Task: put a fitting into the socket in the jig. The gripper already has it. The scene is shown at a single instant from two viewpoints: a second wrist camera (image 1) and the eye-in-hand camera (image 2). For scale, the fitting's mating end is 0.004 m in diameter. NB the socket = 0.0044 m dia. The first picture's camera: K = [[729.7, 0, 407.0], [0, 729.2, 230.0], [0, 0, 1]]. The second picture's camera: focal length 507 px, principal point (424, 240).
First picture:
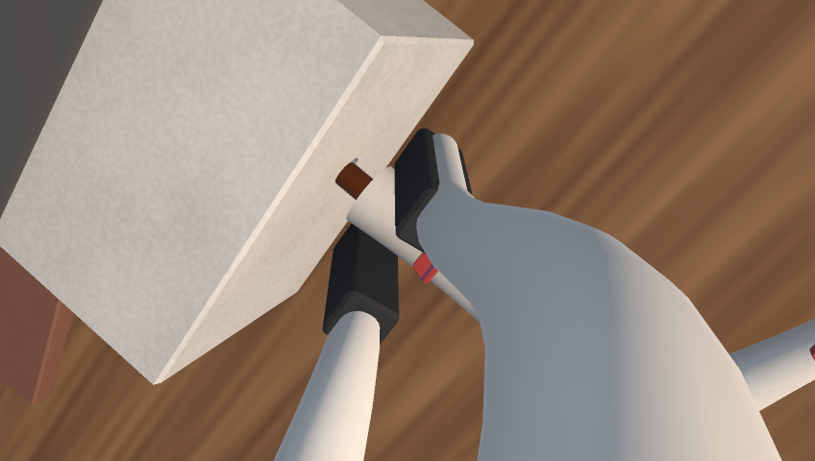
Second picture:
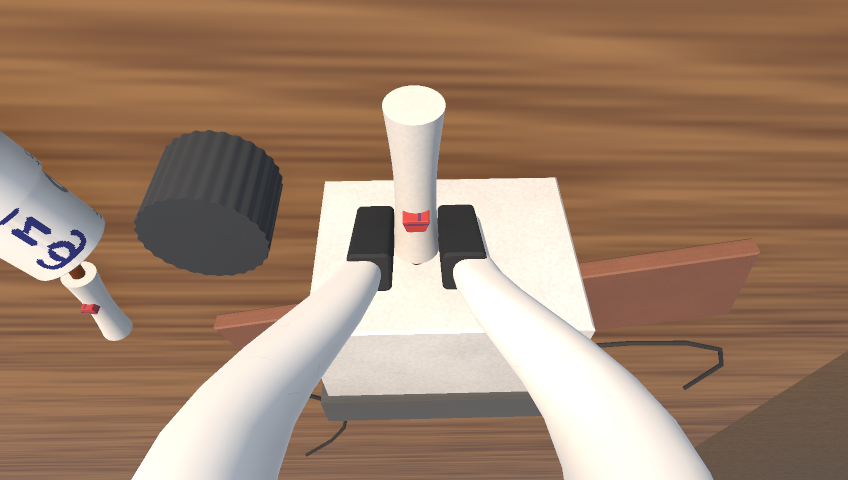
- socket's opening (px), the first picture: (348, 169)
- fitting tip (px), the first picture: (343, 172)
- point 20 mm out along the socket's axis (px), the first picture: (452, 256)
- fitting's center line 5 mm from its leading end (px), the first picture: (369, 193)
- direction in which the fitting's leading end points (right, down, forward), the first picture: [-0.76, -0.64, 0.11]
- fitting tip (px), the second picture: (416, 257)
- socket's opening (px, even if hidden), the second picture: (416, 251)
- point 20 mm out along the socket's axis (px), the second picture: (415, 190)
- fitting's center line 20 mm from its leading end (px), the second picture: (415, 197)
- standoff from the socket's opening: 0.2 mm
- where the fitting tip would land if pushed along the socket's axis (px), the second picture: (416, 258)
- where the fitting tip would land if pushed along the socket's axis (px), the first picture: (343, 171)
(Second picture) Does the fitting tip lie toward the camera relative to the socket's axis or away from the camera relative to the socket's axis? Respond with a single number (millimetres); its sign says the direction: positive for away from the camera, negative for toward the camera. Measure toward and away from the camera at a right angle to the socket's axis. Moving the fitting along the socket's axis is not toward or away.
-1.9
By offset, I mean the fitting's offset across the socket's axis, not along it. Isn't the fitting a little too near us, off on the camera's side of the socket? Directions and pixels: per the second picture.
Yes
